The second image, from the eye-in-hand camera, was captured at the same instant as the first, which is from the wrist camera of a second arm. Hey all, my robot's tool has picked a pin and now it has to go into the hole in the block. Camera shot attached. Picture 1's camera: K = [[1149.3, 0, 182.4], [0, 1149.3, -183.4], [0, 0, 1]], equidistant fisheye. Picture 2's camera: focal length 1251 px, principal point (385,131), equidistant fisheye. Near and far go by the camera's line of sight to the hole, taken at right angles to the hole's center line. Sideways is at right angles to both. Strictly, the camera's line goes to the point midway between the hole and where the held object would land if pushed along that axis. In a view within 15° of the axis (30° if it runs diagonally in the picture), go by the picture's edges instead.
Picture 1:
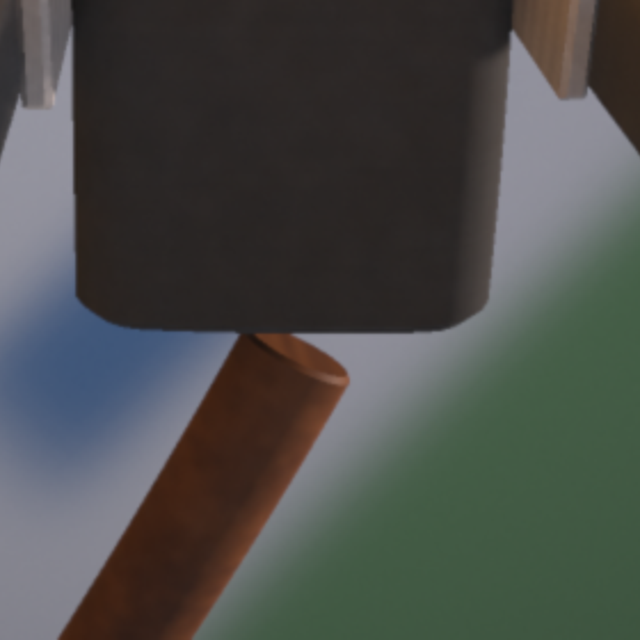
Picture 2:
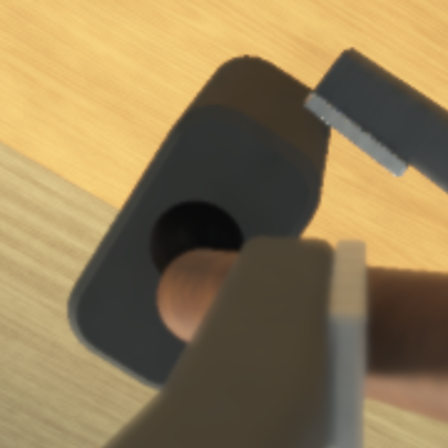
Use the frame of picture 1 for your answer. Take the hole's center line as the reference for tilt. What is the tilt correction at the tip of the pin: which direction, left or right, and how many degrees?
Left, 26°
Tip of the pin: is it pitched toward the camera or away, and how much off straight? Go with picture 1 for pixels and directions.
Away, 16°
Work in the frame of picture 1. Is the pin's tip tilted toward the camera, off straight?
No.
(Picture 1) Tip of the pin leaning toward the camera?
No
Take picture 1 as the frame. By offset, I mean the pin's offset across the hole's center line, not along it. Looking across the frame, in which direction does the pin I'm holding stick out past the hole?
To the right.
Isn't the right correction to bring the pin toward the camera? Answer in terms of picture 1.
No
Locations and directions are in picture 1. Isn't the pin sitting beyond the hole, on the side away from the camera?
No
